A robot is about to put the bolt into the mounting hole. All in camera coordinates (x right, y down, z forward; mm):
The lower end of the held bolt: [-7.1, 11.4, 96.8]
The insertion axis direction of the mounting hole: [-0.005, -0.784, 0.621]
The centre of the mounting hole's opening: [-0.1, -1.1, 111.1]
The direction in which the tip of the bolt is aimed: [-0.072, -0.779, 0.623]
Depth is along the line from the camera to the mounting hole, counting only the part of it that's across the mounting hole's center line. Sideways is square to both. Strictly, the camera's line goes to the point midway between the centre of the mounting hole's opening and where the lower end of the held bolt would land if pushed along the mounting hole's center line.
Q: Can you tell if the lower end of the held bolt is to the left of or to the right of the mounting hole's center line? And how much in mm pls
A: Left, 7 mm
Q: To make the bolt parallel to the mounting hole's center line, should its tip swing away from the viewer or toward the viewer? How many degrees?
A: 0 deg
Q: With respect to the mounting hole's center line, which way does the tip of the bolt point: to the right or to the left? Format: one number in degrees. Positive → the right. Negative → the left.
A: -4
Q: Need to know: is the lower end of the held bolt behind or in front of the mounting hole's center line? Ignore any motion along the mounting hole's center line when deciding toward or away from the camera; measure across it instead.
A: In front
